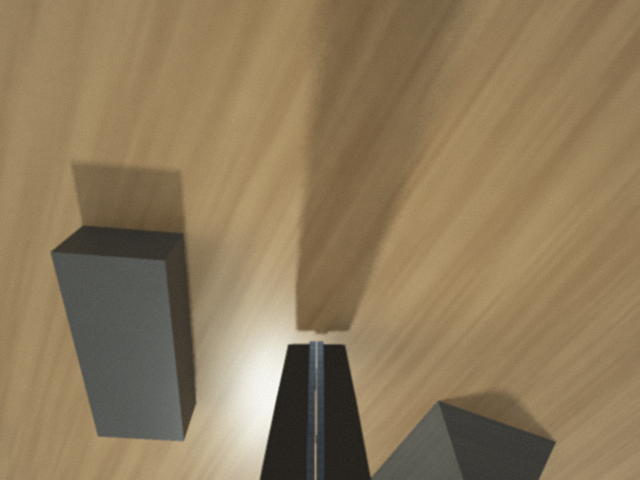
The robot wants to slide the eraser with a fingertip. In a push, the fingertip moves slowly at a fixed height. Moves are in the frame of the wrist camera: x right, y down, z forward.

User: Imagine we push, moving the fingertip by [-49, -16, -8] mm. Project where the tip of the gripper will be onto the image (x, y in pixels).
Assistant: [97, 300]

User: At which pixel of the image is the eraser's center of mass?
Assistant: [137, 342]

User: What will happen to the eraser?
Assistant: It slides, and turns counterclockwise by about 35° (seen from above).
